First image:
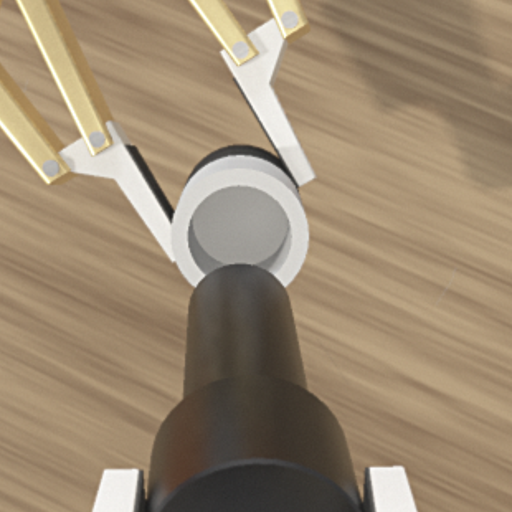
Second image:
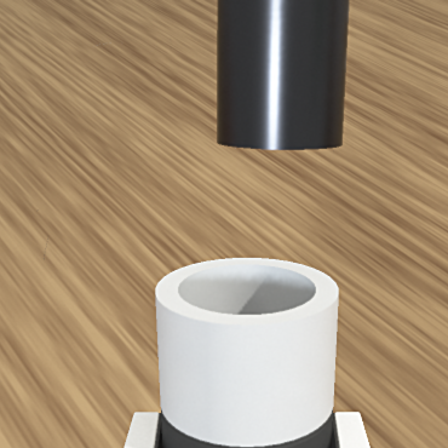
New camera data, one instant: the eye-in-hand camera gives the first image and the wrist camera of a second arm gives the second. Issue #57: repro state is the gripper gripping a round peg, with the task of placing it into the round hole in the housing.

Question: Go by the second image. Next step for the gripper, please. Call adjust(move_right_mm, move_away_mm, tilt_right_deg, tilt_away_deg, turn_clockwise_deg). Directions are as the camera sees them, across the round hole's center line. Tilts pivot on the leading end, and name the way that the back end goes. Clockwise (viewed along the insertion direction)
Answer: adjust(-5.8, -10.5, -1, -5, 0)
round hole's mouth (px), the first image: (239, 237)
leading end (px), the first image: (239, 312)
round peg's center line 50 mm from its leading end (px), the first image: (246, 412)
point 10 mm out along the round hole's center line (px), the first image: (239, 246)
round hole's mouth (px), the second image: (247, 287)
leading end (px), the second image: (279, 143)
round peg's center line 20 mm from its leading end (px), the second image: (282, 29)
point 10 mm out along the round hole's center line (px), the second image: (247, 236)
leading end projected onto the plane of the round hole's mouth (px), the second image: (277, 268)
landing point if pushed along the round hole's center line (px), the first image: (240, 284)
